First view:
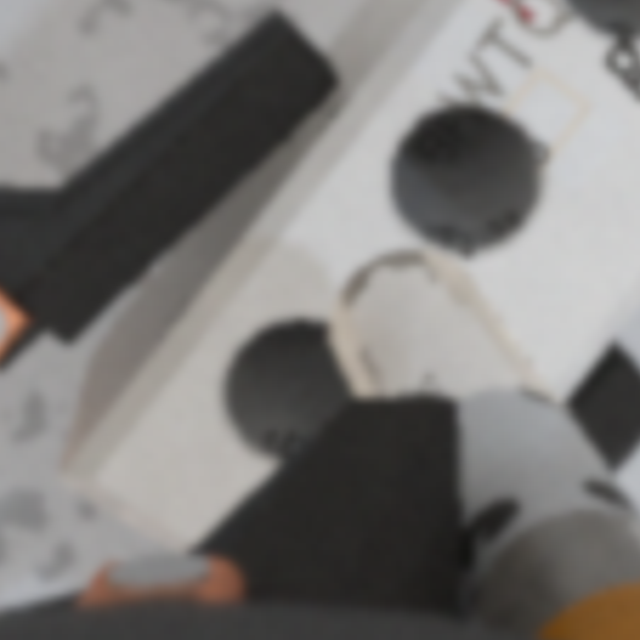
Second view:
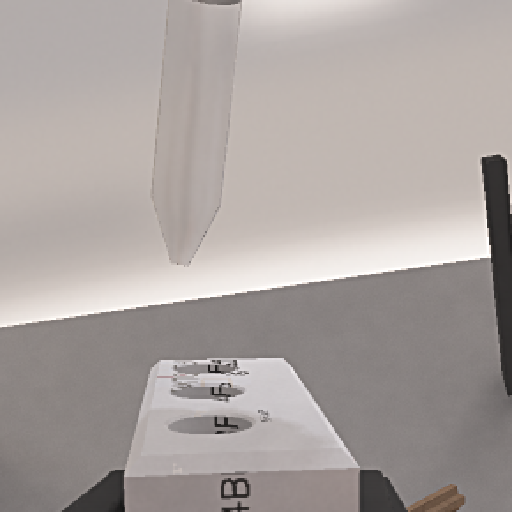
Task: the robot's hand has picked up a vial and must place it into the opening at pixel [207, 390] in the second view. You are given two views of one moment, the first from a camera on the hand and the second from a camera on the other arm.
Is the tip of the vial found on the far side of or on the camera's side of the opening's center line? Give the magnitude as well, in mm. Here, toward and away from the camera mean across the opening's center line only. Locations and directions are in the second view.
Camera's side, 8 mm
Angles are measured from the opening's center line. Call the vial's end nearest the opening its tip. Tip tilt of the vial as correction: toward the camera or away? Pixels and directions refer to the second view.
As correction, the tip should be tilted 2.7° away from the camera.
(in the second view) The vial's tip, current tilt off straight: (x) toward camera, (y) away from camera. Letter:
x
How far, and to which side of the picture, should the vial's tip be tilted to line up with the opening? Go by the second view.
7.2° to the right
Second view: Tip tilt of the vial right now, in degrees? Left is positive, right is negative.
+7.2°
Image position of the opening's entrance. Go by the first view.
x=466, y=179
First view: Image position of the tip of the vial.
x=386, y=284
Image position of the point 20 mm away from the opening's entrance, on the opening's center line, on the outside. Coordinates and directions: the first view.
x=481, y=228
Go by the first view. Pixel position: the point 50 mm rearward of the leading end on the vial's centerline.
x=513, y=499
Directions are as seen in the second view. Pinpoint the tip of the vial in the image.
x=180, y=264
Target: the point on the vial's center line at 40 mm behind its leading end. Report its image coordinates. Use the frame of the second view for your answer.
x=203, y=25
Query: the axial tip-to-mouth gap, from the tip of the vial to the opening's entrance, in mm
25 mm
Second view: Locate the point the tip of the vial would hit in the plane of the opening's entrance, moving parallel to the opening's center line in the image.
x=184, y=400
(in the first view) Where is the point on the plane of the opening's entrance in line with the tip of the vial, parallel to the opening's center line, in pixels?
x=376, y=217
